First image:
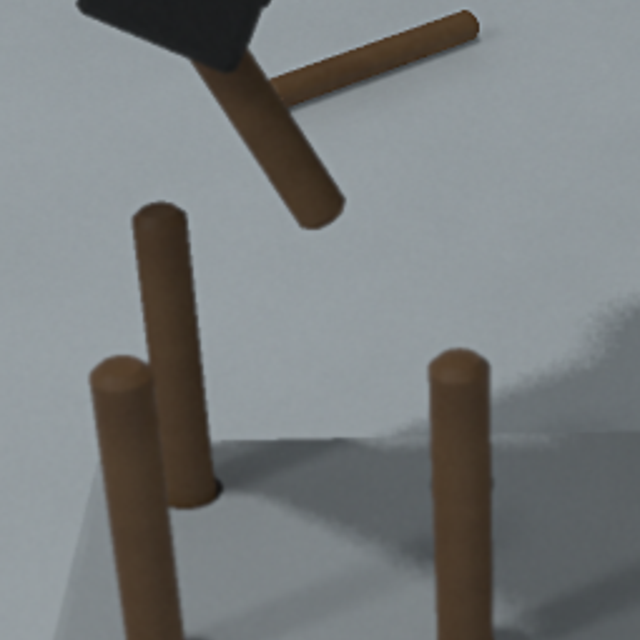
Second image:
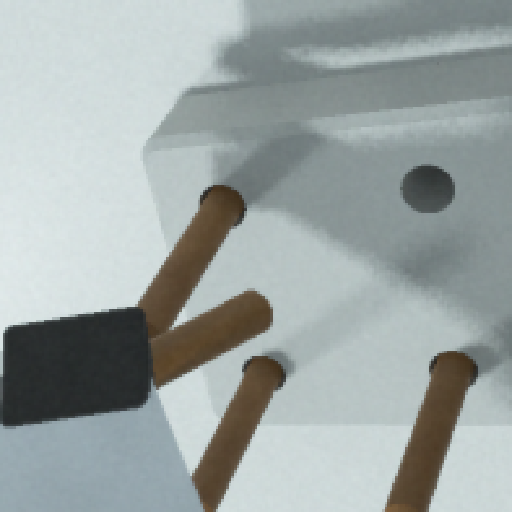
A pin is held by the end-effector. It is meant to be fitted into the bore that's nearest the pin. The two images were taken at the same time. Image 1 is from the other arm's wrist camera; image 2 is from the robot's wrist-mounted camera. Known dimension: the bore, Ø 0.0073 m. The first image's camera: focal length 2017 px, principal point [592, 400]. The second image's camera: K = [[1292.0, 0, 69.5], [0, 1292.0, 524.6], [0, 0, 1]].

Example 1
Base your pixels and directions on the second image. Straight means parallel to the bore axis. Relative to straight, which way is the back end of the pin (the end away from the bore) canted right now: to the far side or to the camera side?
Far side
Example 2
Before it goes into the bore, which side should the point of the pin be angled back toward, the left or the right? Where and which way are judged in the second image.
It should be angled back toward the left.
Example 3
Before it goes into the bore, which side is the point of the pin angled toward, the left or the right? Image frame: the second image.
It's angled toward the right.
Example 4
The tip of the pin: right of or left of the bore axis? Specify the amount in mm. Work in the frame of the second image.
Left, 13 mm
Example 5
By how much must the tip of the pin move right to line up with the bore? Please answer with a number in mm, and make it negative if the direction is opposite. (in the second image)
13
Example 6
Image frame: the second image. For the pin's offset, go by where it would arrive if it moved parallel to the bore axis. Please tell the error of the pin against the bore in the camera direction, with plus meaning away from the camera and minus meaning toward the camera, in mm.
+5 mm
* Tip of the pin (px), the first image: [327, 220]
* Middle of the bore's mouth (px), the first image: [462, 484]
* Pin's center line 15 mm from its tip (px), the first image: [248, 99]
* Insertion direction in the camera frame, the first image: [-0.02, 0.84, 0.54]
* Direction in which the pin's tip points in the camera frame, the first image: [0.48, 0.78, 0.39]
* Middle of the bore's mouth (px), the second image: [427, 189]
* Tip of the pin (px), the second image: [262, 307]
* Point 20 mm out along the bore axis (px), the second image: [394, 266]
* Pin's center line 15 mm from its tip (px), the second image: [169, 356]
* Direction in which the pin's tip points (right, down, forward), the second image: [0.80, -0.45, 0.39]
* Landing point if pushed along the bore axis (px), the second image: [329, 181]
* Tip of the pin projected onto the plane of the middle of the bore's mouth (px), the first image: [343, 474]
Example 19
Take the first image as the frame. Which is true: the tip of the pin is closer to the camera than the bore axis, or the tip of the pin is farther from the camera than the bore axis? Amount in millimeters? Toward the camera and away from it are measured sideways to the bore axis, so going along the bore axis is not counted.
Farther, 3 mm
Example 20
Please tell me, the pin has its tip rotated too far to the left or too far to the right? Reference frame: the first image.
Too far to the right.
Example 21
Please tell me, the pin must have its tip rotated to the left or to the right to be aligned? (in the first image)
To the left.
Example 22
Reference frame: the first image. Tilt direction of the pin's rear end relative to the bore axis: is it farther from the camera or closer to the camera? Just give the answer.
Farther
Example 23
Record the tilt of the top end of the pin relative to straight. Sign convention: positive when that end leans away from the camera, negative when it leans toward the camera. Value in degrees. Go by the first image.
9°
